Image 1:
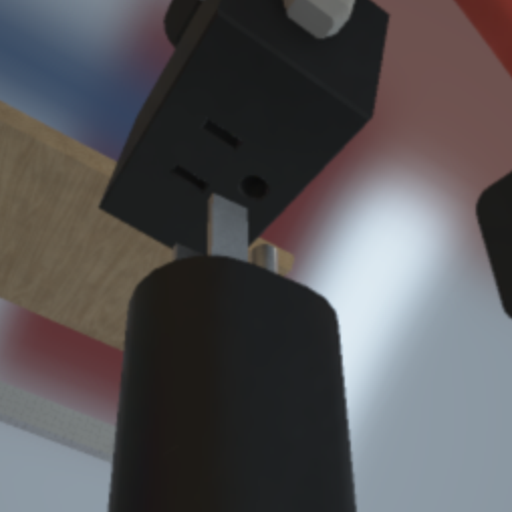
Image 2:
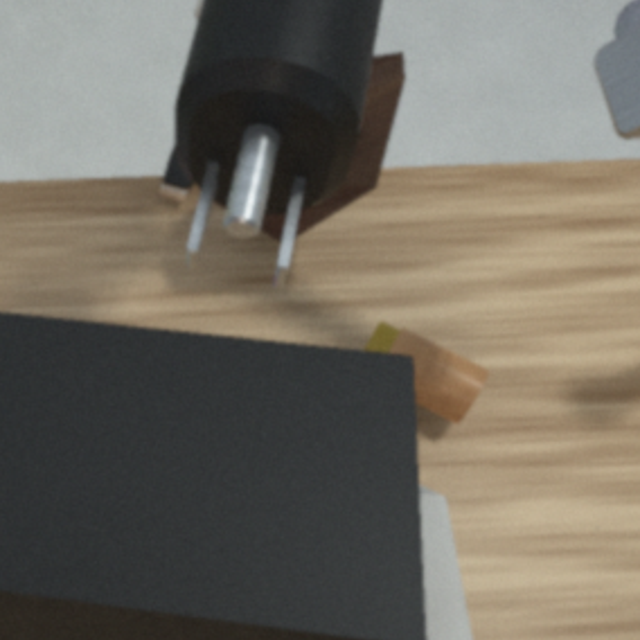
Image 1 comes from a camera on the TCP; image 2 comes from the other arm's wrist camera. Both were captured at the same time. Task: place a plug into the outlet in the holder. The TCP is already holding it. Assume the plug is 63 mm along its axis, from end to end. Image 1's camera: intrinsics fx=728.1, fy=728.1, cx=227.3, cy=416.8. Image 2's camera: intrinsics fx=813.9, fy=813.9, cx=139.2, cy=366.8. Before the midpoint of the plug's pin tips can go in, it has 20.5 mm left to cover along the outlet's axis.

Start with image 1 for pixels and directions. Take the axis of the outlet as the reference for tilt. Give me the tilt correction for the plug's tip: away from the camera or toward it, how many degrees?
Toward the camera, 3°
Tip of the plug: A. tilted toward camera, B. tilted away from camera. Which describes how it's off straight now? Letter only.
B
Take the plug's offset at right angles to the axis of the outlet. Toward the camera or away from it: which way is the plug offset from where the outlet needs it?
Toward
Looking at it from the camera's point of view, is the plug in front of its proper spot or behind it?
front
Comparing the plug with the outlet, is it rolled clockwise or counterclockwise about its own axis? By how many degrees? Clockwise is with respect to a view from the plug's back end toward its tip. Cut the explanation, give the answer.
0°
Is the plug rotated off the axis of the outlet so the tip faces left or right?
left
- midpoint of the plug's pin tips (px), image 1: (235, 239)
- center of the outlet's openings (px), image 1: (228, 172)
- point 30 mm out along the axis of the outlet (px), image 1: (191, 291)
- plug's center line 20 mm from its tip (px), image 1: (235, 332)
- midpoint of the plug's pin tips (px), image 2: (237, 252)
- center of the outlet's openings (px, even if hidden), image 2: (175, 388)
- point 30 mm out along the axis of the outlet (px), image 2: (198, 209)
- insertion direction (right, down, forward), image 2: [-0.13, 0.85, -0.51]
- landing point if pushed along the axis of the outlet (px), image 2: (225, 382)
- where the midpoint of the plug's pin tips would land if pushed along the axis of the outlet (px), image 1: (257, 159)
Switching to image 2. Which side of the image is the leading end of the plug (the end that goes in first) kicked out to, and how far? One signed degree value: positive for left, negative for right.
6°
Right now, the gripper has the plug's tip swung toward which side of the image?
Left
